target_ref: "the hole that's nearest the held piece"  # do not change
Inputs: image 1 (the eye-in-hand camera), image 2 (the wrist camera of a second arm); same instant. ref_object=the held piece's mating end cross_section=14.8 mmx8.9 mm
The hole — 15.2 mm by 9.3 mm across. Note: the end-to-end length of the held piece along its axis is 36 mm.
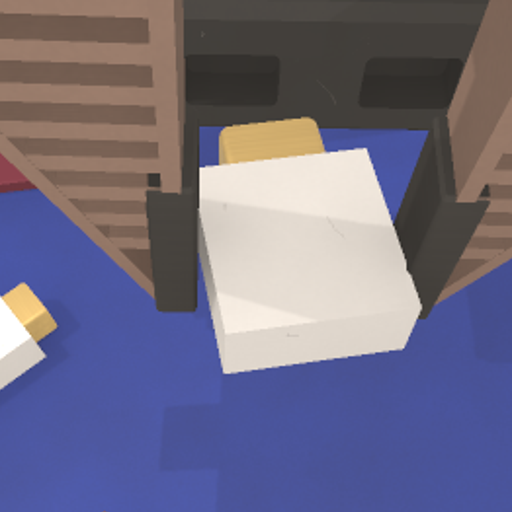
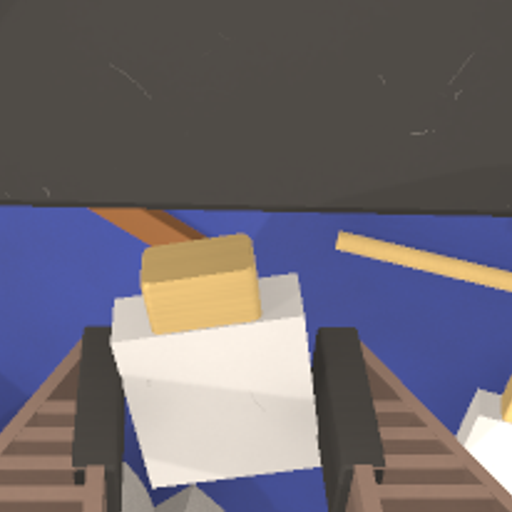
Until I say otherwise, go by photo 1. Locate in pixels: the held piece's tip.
(265, 144)
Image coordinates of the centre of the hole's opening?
(231, 81)
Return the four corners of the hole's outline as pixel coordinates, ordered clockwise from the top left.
(183, 53), (281, 55), (277, 106), (185, 105)
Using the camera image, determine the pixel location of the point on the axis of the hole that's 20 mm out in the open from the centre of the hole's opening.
(230, 174)
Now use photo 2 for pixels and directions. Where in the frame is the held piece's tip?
(196, 258)
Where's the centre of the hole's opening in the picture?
(154, 164)
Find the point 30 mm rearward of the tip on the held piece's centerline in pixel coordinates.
(229, 424)
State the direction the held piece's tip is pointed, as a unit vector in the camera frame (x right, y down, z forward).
[-0.16, -0.77, -0.62]
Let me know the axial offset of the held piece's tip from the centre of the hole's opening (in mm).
13 mm
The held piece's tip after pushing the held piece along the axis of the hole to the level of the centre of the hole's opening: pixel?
(198, 164)
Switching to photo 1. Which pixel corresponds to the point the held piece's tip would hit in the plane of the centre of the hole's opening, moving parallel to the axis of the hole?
(265, 84)
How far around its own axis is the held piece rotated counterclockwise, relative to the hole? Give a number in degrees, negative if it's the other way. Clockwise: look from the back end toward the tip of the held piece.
-1
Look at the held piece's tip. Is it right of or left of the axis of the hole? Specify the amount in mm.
right, 5 mm
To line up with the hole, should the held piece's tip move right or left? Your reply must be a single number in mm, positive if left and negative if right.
5
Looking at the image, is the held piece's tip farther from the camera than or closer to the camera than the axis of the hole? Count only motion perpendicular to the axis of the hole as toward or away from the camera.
farther
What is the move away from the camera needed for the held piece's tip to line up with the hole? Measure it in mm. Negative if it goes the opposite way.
-1
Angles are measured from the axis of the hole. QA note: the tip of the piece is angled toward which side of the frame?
Left
